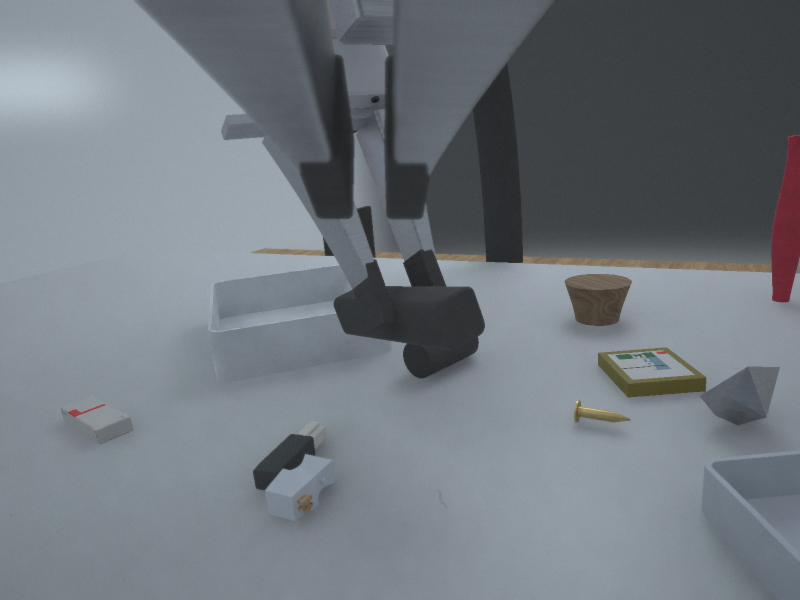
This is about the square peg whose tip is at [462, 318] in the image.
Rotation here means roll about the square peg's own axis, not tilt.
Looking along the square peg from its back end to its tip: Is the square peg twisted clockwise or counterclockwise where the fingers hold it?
clockwise
